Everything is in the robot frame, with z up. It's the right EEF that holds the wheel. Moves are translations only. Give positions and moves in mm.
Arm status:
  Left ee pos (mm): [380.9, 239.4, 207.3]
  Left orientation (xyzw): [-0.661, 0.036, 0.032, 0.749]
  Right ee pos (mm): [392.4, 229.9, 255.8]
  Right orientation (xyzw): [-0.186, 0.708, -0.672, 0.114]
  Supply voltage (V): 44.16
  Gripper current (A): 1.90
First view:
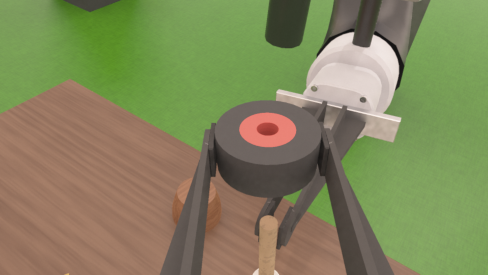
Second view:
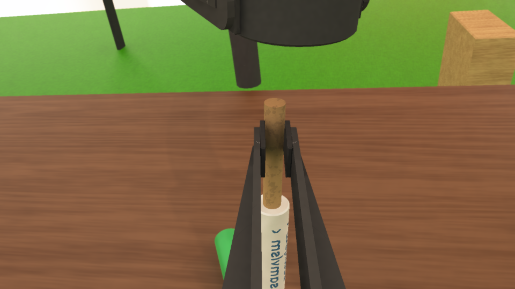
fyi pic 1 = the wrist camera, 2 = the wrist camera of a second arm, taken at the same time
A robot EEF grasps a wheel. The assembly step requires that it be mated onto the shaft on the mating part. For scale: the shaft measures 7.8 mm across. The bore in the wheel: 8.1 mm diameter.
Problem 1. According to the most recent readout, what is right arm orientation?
[-0.186, 0.708, -0.672, 0.114]
